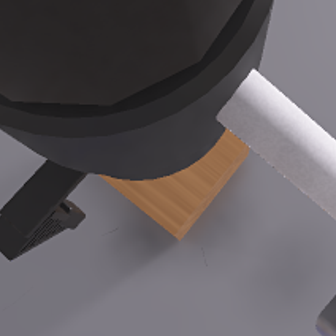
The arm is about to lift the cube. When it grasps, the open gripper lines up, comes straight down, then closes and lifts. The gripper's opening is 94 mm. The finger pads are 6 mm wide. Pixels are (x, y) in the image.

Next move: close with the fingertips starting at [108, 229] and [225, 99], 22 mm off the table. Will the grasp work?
Yes.
